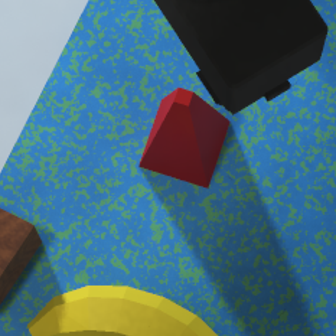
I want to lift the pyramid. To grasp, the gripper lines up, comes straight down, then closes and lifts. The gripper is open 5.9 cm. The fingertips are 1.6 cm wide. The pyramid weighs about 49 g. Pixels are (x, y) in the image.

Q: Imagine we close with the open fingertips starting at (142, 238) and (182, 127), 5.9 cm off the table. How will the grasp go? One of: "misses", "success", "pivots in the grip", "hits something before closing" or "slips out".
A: hits something before closing
